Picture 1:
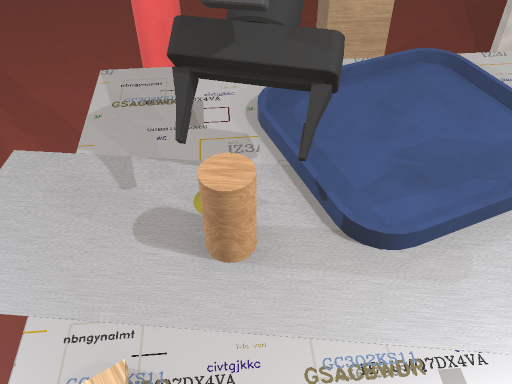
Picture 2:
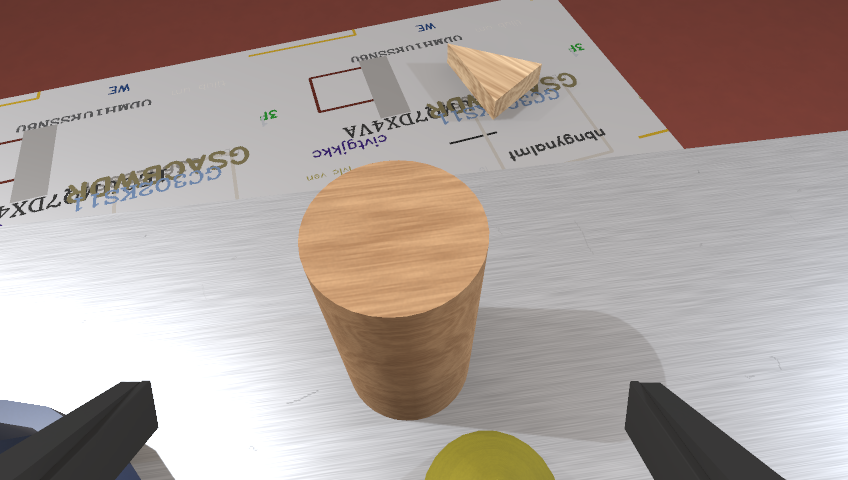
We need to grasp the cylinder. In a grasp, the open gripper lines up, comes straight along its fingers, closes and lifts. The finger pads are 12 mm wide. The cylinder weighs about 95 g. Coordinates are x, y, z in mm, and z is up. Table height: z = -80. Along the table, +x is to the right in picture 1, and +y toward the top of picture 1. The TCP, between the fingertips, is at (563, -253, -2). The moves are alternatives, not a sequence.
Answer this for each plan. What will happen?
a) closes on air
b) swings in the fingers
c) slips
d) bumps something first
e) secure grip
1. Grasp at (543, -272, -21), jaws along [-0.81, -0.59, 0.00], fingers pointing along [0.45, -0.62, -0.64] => c
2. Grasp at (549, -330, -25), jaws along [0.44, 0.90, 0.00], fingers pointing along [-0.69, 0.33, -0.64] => d
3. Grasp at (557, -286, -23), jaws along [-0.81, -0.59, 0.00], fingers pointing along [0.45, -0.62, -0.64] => e
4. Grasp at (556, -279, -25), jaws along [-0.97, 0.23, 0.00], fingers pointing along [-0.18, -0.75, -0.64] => e
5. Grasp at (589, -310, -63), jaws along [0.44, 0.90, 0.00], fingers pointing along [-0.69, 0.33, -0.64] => a
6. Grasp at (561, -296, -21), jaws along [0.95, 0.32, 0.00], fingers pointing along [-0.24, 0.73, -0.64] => e
